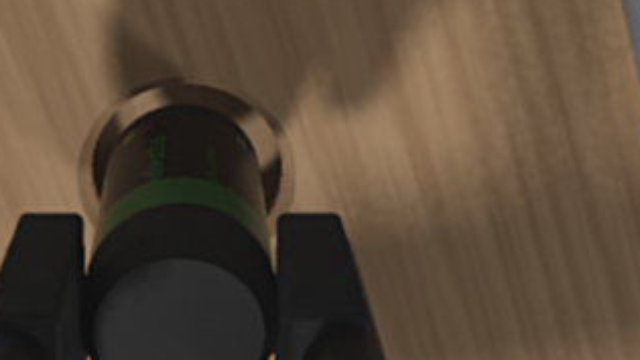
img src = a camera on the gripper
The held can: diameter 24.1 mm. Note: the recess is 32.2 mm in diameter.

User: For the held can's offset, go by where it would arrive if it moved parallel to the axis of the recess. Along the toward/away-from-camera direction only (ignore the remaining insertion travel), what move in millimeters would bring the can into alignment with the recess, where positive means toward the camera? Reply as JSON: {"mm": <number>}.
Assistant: {"mm": -3.6}
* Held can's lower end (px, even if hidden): [183, 167]
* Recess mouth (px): [186, 178]
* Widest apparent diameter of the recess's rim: 195 px
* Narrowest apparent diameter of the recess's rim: 175 px
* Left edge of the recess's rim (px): [89, 175]
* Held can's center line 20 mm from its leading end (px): [181, 243]
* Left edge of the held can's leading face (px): [121, 165]
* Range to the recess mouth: 14.4 cm
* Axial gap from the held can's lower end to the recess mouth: 2.6 mm
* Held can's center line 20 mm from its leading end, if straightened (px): [181, 243]
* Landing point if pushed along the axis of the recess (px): [184, 158]
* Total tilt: 0 degrees
